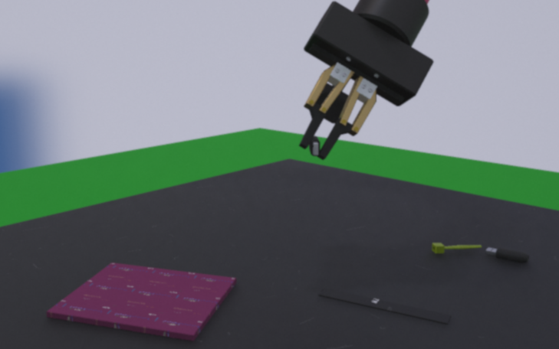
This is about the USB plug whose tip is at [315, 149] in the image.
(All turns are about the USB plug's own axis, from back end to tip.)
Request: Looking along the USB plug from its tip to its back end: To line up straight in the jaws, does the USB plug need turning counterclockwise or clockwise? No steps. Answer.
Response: Clockwise
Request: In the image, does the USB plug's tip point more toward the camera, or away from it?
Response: Toward
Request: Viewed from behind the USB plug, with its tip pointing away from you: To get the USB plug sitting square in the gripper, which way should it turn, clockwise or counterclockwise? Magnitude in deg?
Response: 31° counterclockwise
